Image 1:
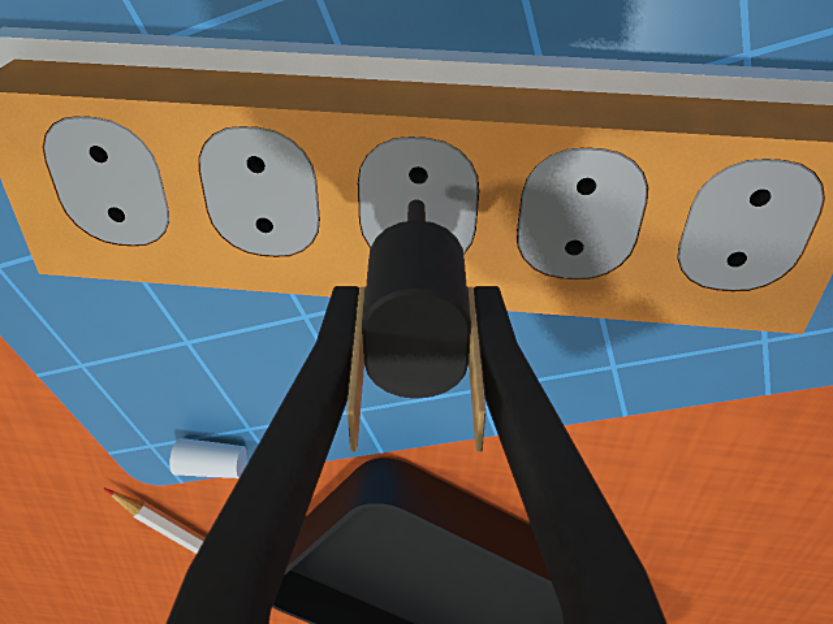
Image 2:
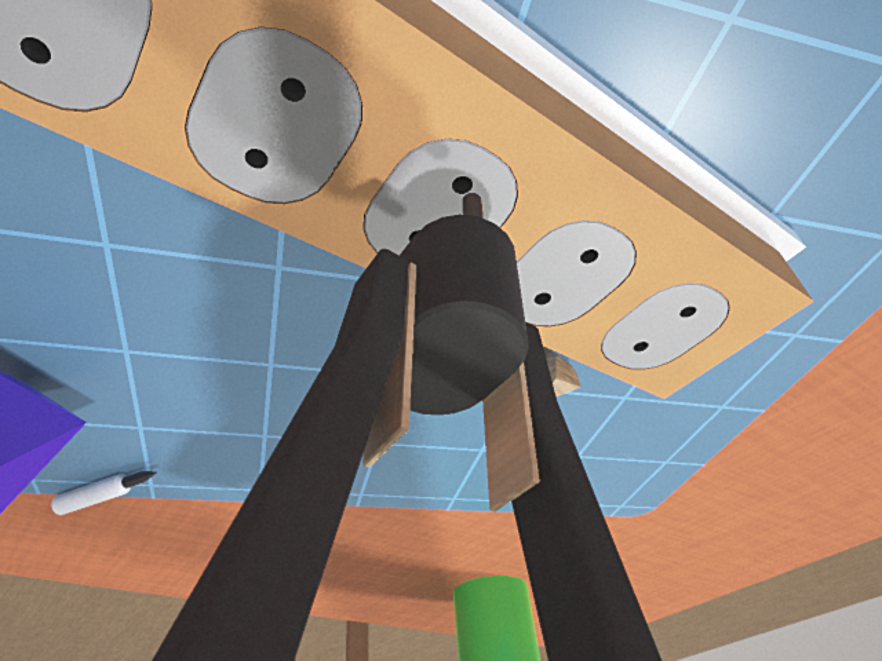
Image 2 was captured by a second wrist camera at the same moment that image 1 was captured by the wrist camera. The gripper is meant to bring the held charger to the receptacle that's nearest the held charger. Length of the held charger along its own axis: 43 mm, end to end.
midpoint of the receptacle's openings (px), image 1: (417, 206)
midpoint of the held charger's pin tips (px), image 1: (416, 237)
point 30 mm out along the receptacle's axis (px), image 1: (404, 271)
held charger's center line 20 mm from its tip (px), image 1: (416, 283)
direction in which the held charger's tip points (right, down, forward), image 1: [0.00, -0.64, 0.77]
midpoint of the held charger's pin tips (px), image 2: (447, 228)
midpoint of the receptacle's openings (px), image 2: (439, 212)
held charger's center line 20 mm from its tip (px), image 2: (448, 283)
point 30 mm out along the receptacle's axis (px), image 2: (450, 297)
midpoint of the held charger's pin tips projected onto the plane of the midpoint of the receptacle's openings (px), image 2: (444, 202)
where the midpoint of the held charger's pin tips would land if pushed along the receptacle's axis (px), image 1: (420, 216)
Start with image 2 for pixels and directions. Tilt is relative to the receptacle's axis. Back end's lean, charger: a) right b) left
b
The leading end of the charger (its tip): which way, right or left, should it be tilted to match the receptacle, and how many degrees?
Left, 4°
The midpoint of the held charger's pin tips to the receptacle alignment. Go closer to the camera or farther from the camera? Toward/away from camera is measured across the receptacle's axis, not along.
farther
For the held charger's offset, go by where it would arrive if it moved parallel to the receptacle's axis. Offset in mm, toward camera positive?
2.8 mm
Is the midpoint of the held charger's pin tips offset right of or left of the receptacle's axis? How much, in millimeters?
1.4 mm right
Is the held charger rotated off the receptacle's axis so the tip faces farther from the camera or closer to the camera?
farther
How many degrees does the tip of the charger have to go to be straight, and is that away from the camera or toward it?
4°, toward the camera
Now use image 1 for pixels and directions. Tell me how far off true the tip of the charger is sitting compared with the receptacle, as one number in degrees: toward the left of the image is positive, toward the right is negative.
6°
